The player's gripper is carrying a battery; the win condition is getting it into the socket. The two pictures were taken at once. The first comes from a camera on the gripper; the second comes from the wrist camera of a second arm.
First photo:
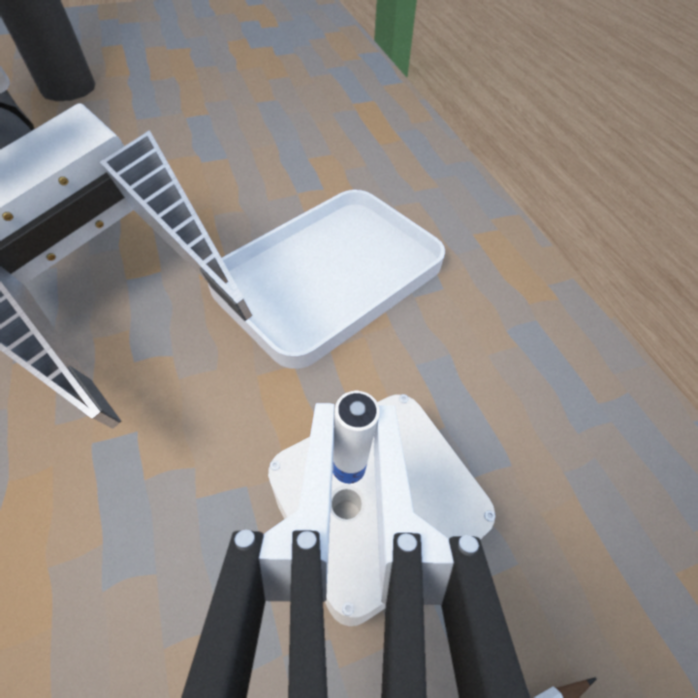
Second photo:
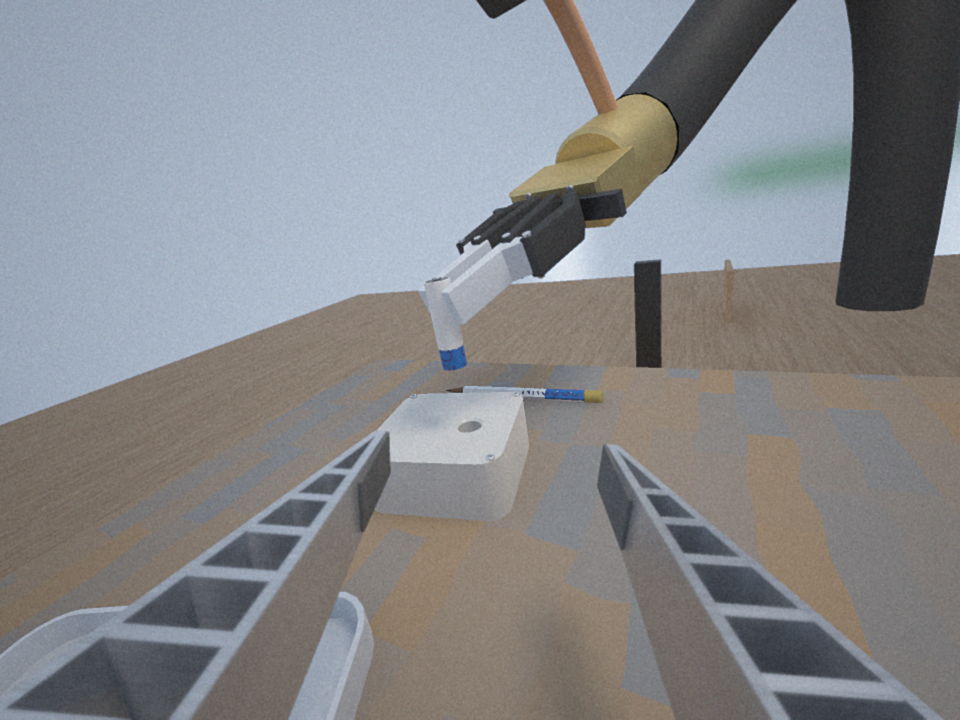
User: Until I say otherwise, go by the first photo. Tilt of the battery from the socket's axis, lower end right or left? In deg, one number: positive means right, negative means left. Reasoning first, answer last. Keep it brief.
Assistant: Lower end at x=348, y=467
50 mm back along its center line: x=357, y=409
If it were straight, that would be at x=352, y=409
The difference has a component of 5.1 px right
At about 3.08 px/mm, that's 5.1 / 3.08 = 1.7 mm
Its tail end leans asin(1.7 / 50) = 2° that way, so its lower end points left
Final answer: -2
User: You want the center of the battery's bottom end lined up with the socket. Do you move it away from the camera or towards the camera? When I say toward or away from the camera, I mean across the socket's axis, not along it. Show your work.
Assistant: The first photo: lower end at x=348, y=467, socket at x=346, y=502
The second photo: lower end at x=455, y=366, socket at x=469, y=424
Let g be the gap along the axis, d the offset away from the first photo's camera, and s the offset to the right in the first photo
s ≈ -0.1 mm
In the first photo it looks 13.9 mm out along the axis: 0.3 g + 0.95 d = 13.9
In the second photo it looks 34.2 mm out along the axis: 0.87 g - 0.27 d + 0.4 s = 34.2
Solving: g = 40.0 mm, d = 2.0 mm
Final answer: towards
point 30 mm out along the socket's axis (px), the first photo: x=348, y=480
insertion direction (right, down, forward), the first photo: [-0.02, 0.58, 0.81]
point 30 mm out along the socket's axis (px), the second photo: x=460, y=380
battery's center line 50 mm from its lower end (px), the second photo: x=436, y=279
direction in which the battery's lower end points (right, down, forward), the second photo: [0.18, 0.93, 0.32]
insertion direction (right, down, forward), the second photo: [0.16, 0.92, 0.35]
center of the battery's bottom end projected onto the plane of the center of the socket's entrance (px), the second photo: x=466, y=426
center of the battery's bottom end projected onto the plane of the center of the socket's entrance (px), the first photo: x=346, y=498
